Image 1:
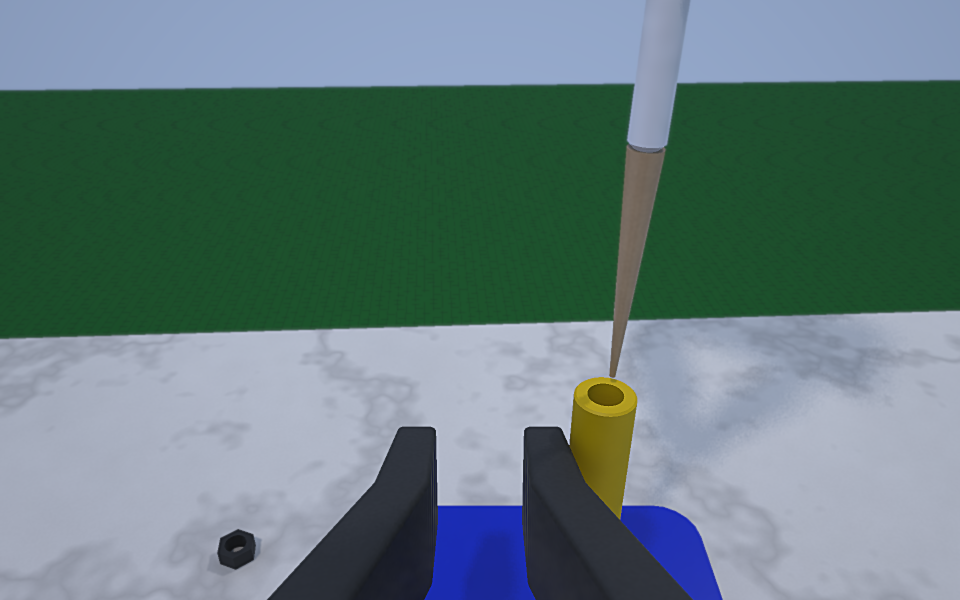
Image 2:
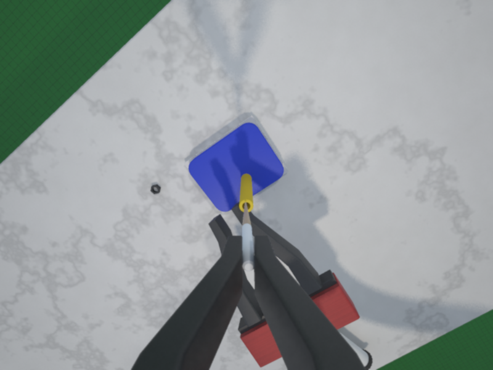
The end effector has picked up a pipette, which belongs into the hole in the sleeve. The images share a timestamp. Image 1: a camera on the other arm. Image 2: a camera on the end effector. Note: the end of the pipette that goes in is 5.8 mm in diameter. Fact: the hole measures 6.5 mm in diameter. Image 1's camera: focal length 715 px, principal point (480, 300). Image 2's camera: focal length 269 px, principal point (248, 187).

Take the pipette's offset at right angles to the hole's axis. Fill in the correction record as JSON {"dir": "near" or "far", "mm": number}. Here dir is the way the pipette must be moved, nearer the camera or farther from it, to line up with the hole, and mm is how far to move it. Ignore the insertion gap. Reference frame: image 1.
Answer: {"dir": "near", "mm": 3.5}
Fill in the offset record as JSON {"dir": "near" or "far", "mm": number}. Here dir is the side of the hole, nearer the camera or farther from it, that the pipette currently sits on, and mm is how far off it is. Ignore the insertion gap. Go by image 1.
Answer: {"dir": "far", "mm": 3.5}
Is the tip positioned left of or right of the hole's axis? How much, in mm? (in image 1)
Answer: Right, 0.8 mm
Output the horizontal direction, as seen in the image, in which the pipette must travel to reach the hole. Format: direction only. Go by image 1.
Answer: left
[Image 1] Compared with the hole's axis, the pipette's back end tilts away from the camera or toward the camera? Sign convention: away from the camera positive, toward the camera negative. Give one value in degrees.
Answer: -0.1
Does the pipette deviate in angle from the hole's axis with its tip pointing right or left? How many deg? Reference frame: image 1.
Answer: Left, 1.2°
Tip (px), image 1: (612, 375)
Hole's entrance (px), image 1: (605, 394)
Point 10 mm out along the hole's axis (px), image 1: (611, 348)
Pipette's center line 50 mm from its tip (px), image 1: (653, 99)
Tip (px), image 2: (245, 202)
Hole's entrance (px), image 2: (246, 206)
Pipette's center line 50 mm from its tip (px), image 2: (247, 232)
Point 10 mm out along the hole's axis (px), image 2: (246, 211)
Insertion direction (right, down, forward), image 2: [-0.01, -0.31, 0.95]
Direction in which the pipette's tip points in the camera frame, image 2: [-0.03, -0.30, 0.95]
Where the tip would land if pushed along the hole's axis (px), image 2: (245, 201)
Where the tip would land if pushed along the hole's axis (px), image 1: (611, 383)
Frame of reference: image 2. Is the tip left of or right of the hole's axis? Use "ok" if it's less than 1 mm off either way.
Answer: ok
